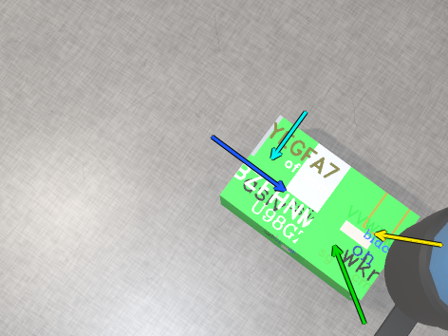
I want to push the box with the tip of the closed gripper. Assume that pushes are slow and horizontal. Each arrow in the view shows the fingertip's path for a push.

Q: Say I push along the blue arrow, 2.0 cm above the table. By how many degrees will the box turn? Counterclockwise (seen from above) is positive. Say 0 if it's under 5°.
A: 0
